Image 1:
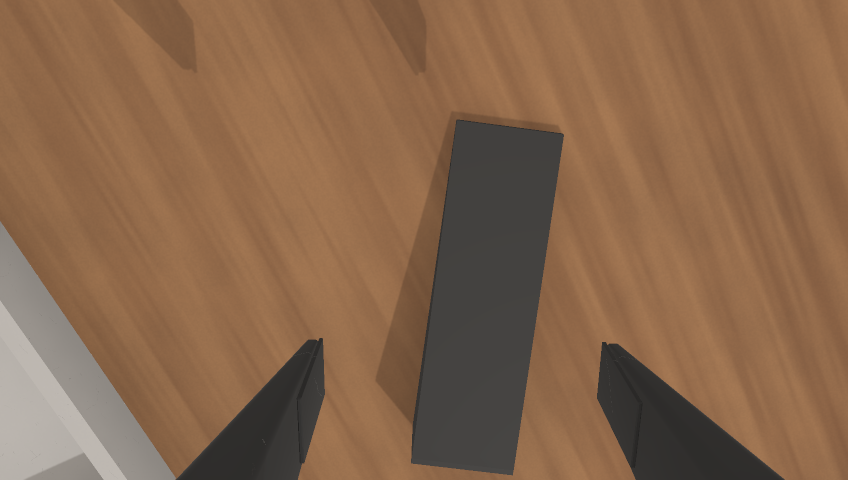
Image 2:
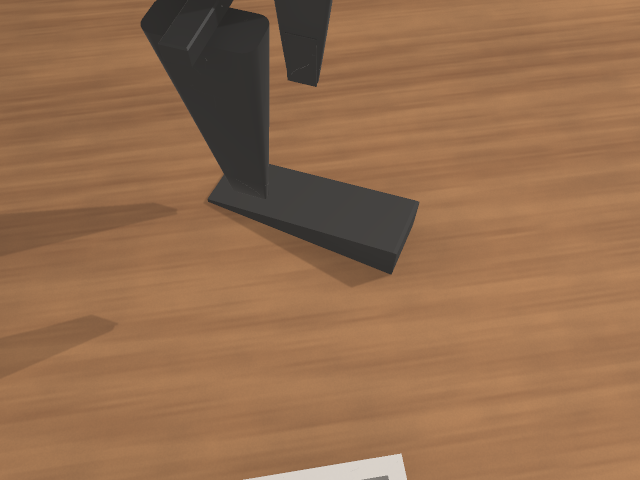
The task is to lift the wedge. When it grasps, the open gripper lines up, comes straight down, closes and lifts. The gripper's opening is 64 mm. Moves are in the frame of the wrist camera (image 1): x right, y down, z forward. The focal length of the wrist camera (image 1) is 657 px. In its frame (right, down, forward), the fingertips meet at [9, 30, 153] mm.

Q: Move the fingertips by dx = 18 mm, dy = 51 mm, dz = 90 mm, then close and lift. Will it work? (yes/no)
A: no

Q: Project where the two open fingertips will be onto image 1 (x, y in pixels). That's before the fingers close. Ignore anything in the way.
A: [408, 457] and [581, 460]

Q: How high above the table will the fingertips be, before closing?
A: 6 mm

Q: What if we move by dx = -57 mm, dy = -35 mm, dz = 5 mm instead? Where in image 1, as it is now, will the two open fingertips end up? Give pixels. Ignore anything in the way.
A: [89, 214] and [356, 218]
